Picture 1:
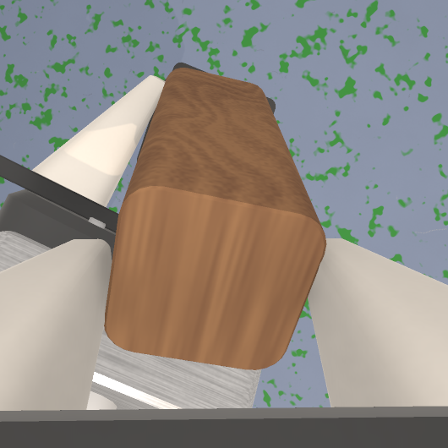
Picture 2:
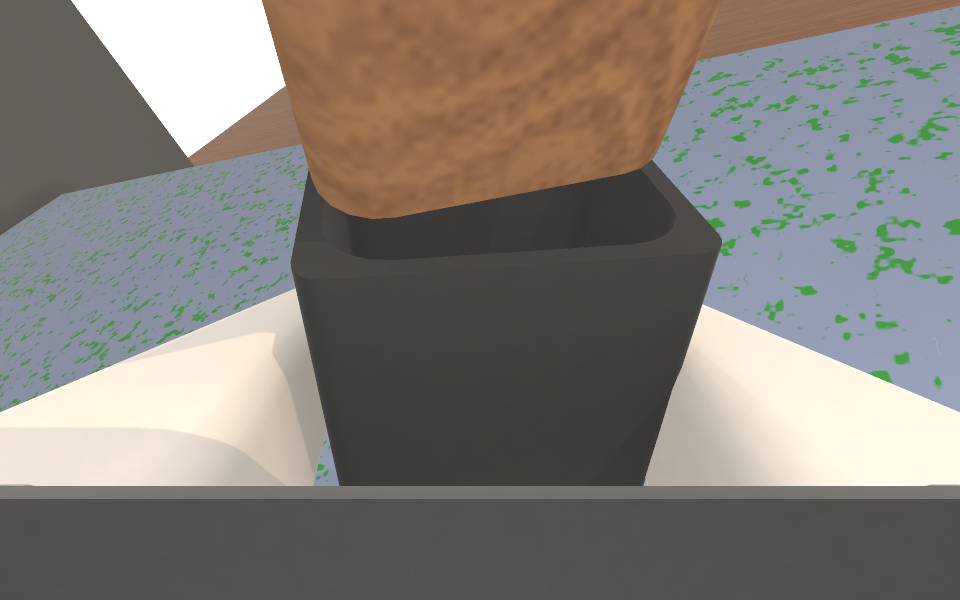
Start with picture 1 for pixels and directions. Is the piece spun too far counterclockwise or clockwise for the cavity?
Counterclockwise
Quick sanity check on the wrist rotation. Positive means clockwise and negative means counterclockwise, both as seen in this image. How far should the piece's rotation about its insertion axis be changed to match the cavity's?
8.8°
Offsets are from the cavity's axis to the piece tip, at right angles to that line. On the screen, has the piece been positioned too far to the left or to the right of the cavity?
It has been positioned too far to the left.
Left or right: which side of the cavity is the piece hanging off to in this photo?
left
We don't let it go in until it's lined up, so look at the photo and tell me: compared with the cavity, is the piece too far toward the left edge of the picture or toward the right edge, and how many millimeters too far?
Toward the left edge, 1.5 mm
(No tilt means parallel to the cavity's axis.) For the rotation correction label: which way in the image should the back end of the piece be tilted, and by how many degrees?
Right, 7.9°
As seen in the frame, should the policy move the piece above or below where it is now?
Below
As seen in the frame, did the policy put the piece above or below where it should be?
Above
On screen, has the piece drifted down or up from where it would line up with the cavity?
Up
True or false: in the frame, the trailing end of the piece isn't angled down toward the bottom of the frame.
False
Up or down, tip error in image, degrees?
Up 19.6°
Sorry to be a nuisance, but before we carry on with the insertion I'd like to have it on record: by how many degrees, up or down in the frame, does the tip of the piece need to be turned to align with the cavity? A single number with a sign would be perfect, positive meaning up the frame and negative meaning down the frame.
-19.6°
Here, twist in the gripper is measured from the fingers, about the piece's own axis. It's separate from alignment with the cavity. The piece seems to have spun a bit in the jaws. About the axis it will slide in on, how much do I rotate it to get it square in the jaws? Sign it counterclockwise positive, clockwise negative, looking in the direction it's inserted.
12.5°
